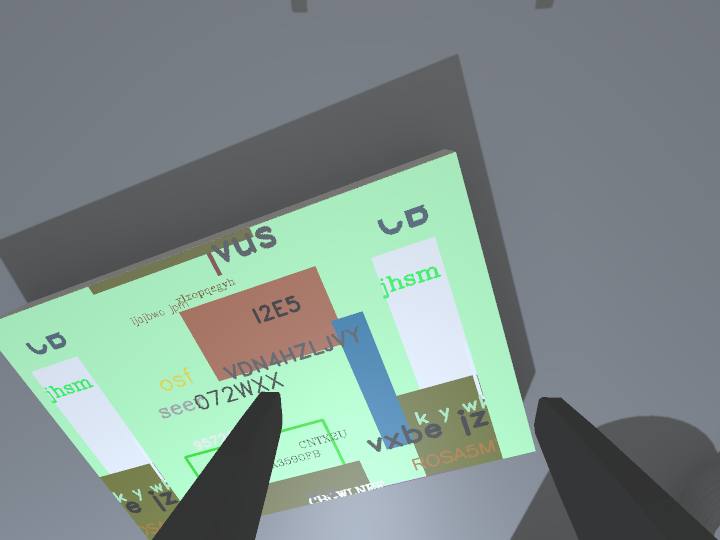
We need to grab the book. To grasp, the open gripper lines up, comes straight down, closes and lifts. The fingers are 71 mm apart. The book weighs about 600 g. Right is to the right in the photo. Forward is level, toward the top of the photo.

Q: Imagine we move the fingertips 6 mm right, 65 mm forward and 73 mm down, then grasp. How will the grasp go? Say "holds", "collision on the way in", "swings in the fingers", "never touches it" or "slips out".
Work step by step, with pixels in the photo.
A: Open fingertips: (327, 154) and (503, 154)
Their height above the table: 6 mm
Way in: clear.
The fingers overlap it by 18 mm from their tips.
They meet a corner or a slope.
That's too steep for friction to hold.
Answer: slips out

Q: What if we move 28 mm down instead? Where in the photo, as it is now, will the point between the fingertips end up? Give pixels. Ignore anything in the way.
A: (400, 354)

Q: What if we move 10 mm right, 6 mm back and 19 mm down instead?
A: (432, 385)
